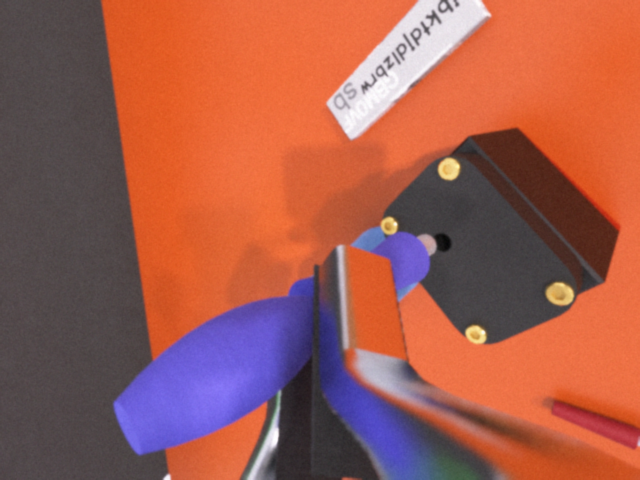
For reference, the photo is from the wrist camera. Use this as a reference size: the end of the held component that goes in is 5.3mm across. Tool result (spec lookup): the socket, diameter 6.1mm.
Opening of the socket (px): (441, 242)
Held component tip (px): (426, 244)
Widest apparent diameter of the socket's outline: 20 px
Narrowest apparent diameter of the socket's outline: 17 px
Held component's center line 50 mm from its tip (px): (271, 339)
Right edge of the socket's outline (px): (451, 245)
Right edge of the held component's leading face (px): (436, 247)
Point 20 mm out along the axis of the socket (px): (411, 262)
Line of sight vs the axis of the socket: 29°
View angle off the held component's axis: 31°
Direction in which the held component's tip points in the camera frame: [0.66, -0.29, 0.70]
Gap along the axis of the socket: 26.8 mm
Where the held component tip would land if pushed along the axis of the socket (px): (466, 219)
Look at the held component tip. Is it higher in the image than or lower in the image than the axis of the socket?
Higher
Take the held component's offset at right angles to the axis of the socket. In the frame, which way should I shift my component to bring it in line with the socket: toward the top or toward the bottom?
bottom
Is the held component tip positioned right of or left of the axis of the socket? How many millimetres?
Right, 6.5 mm
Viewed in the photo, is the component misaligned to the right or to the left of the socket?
Right
